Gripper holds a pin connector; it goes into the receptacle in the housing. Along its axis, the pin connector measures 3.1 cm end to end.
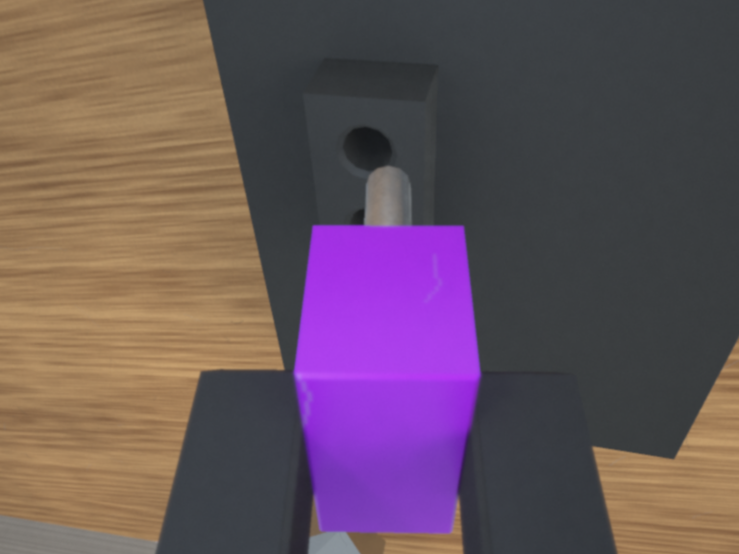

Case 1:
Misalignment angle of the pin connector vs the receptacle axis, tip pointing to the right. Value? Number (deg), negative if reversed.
-11
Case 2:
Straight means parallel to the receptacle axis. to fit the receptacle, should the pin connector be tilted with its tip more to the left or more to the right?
right
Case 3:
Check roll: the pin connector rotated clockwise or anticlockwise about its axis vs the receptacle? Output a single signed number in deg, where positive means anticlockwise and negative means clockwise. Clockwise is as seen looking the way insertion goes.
-2
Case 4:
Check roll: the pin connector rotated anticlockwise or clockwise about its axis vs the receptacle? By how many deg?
2° clockwise
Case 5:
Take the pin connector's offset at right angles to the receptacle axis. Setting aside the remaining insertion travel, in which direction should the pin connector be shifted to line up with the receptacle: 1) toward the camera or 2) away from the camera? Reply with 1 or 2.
2
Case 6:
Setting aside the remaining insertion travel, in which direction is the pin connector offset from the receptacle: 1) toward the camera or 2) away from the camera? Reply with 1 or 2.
1
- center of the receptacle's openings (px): (368, 193)
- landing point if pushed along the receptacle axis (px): (403, 181)
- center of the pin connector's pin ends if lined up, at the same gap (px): (350, 239)
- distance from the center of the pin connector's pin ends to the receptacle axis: 5.2 mm
